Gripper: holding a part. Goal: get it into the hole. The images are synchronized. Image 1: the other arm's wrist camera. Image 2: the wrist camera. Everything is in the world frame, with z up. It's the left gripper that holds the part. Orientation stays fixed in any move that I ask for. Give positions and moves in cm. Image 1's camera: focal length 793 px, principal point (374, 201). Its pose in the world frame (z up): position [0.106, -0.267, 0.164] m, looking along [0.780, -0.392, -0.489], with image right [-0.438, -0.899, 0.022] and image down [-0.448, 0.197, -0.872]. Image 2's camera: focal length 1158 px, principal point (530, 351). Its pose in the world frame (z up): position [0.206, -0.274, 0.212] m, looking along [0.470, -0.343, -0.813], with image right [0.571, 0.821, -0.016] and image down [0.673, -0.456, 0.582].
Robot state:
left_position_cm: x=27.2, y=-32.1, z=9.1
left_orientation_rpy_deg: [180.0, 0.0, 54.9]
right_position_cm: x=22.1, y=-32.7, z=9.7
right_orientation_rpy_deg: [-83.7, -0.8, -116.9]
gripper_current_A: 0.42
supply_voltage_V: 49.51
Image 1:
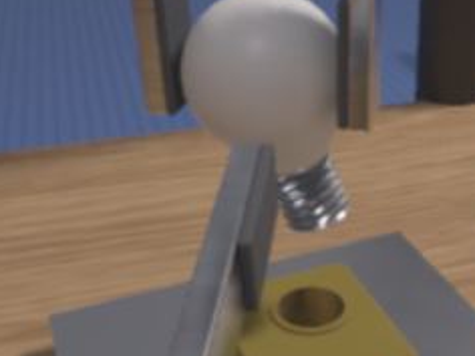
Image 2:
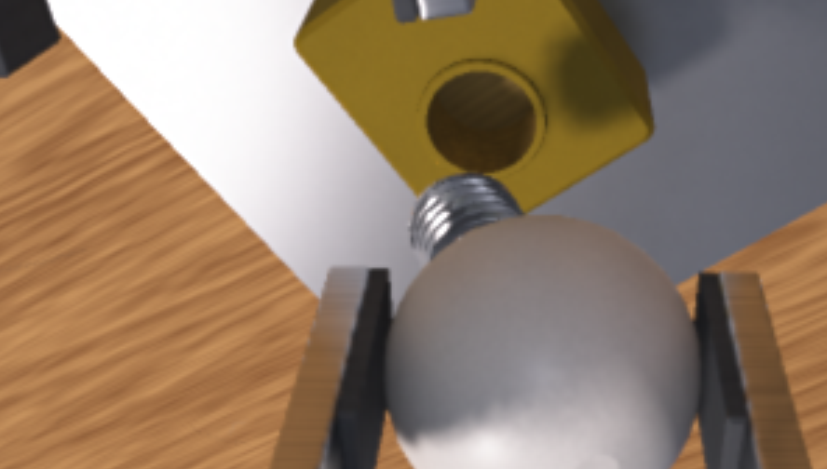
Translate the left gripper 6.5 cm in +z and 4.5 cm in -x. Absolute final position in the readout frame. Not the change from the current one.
x=22.7, y=-32.1, z=15.6
